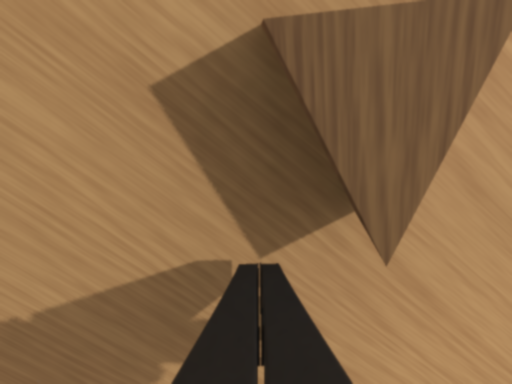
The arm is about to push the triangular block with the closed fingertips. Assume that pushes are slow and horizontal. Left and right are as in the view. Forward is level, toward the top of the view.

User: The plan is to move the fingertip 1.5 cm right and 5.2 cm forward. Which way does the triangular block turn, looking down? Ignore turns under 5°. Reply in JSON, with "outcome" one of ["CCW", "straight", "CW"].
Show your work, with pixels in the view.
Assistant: The push goes from (259, 278) to (320, 105).
In the view, it goes mostly up.
The center of mass is at (370, 97).
The push's line passes left of the center of mass.
Pushing up, left of the center of mass, turns it clockwise.
Answer: {"outcome": "CW"}
